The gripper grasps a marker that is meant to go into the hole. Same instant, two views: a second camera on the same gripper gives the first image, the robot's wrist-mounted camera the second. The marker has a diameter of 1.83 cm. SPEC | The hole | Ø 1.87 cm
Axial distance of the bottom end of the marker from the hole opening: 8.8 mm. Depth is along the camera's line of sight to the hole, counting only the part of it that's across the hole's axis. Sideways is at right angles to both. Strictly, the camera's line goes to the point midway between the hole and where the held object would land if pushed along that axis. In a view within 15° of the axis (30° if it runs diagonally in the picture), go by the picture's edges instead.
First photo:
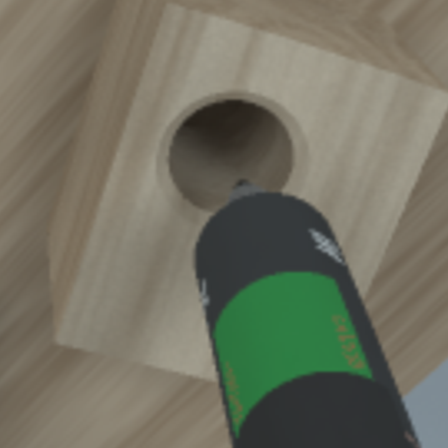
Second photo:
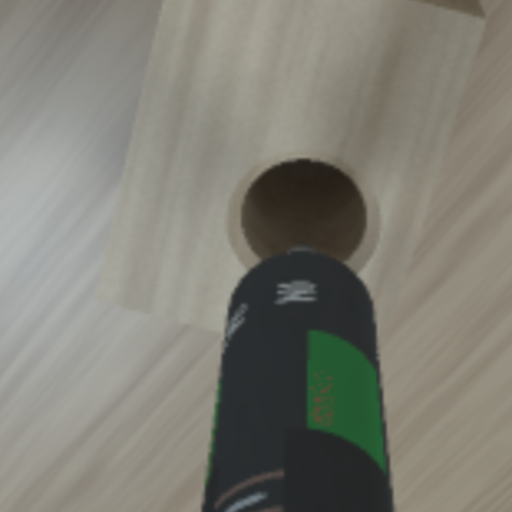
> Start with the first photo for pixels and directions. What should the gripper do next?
It's lined up and straight, so guide it straight in.
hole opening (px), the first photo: (233, 163)
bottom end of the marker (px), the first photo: (242, 185)
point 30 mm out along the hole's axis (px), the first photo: (268, 248)
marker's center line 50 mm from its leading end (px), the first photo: (300, 368)
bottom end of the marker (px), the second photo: (302, 248)
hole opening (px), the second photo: (303, 223)
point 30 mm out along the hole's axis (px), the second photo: (297, 316)
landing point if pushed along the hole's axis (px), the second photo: (303, 223)
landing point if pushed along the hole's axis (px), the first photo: (233, 163)
